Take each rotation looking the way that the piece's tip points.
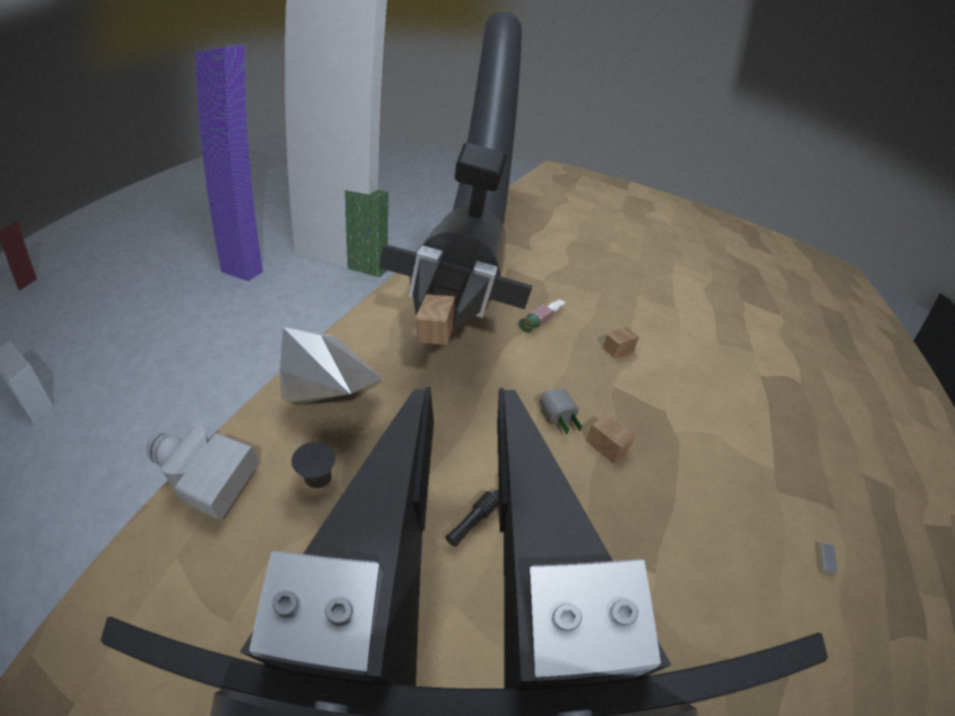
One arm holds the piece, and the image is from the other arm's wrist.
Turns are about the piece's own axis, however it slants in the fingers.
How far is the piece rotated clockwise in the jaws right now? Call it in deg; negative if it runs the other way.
12
